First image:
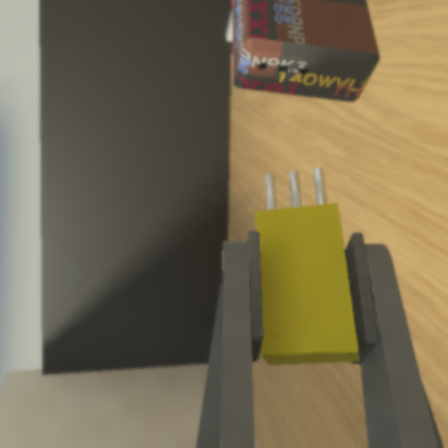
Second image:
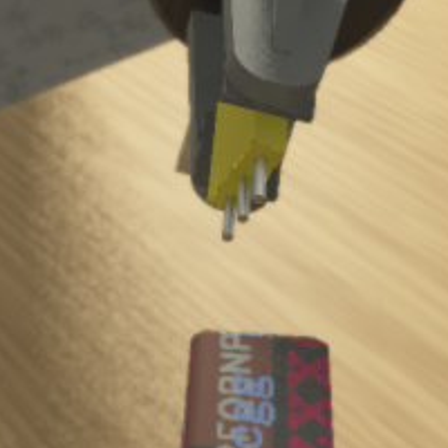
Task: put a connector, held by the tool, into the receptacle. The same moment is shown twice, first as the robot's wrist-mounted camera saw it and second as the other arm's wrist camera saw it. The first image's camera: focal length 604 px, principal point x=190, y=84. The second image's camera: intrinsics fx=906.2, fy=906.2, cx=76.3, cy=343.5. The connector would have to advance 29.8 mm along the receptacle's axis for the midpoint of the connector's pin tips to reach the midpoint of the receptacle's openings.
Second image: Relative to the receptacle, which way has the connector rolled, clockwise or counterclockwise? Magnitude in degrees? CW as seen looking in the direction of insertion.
23° counterclockwise
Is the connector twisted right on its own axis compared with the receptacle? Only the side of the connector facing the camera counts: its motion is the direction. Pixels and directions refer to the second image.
yes
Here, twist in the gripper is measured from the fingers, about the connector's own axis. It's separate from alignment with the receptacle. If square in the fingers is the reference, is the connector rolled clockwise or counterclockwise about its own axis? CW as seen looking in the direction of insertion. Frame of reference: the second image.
counterclockwise
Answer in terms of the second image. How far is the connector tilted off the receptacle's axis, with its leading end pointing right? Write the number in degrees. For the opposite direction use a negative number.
-2
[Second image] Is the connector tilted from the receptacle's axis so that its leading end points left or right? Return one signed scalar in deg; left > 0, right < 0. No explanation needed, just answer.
2
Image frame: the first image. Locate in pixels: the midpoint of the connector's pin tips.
x=294, y=173
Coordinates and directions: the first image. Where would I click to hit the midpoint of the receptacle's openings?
x=284, y=69
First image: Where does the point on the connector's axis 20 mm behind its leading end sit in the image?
x=302, y=264
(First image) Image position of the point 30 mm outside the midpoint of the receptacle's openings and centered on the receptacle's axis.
x=293, y=173
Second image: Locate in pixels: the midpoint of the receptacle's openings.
x=238, y=368
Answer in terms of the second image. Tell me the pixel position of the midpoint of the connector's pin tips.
x=242, y=219
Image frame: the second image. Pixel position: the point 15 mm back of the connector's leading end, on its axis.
x=247, y=157
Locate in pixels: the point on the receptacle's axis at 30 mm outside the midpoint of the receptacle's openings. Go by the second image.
x=241, y=217
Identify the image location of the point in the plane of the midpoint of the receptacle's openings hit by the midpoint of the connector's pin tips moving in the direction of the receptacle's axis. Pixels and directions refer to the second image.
x=239, y=369
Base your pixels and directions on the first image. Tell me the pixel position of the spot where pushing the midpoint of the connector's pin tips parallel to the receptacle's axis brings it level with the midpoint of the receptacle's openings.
x=284, y=70
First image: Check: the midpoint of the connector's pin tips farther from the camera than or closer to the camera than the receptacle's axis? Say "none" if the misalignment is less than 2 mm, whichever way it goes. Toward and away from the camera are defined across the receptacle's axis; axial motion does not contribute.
none
